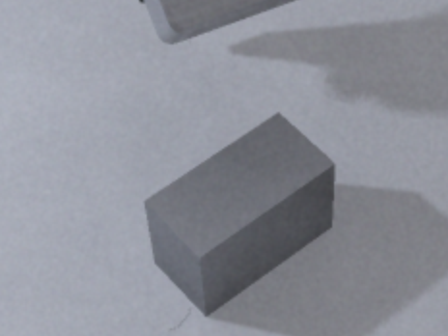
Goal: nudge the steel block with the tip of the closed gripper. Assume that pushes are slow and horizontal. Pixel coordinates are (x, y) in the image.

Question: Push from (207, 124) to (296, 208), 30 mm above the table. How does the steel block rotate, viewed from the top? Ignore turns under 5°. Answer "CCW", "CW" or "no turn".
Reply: CW
